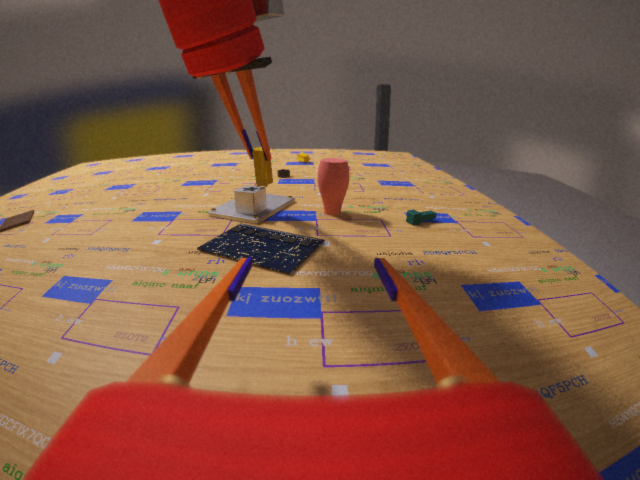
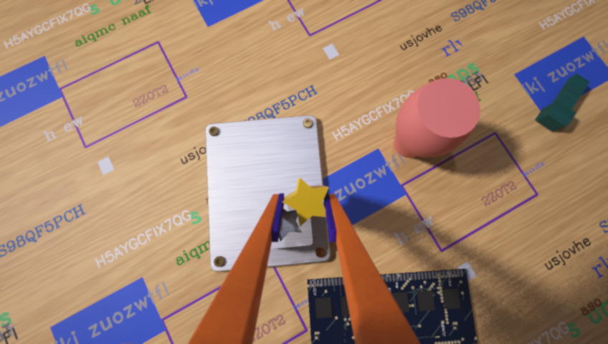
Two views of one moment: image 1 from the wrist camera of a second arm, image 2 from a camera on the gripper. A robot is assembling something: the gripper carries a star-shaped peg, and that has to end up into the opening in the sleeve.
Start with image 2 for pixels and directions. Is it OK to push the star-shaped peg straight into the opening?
No. Swing the star-shaped peg's back end 2.1 degrees left and 9.6 degrees up in the image, pivoting on its tip. Roll it 5.1 degrees counterclockwise, as seen from its back end. Shift the star-shaped peg 9.5 mm left and 12.1 mm down in the image. Then slide it straight in.
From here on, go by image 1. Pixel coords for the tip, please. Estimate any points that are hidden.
[264, 183]
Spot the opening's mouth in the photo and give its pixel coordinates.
[250, 189]
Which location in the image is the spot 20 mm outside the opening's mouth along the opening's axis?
[249, 170]
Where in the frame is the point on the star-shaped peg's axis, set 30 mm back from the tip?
[261, 157]
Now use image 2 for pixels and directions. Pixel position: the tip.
[304, 196]
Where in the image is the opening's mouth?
[284, 221]
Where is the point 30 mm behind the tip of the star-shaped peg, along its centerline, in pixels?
[306, 200]
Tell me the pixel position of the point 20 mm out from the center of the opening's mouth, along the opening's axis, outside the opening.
[282, 220]
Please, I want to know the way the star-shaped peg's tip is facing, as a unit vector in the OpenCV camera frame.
[-0.04, 0.02, 1.00]
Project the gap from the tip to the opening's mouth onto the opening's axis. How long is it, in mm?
3.8 mm
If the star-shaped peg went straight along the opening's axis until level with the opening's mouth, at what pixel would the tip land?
[304, 197]
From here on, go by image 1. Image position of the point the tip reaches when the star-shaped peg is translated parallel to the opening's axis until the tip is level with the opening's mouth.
[264, 187]
